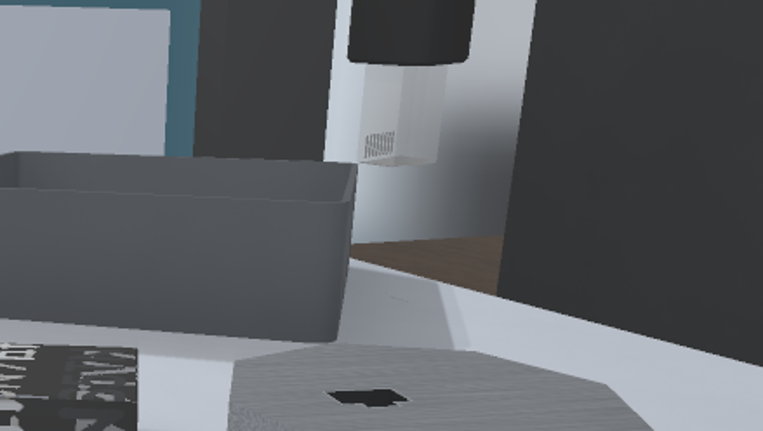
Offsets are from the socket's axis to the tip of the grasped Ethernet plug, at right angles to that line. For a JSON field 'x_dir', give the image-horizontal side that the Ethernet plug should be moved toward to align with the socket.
left
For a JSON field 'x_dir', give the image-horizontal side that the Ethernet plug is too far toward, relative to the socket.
right
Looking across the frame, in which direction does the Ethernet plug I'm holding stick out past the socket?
To the right.
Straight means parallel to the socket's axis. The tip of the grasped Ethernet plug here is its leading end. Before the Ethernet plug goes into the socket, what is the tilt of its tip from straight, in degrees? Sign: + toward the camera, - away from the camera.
-4.0°
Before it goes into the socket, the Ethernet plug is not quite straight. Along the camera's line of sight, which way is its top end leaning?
Toward the camera
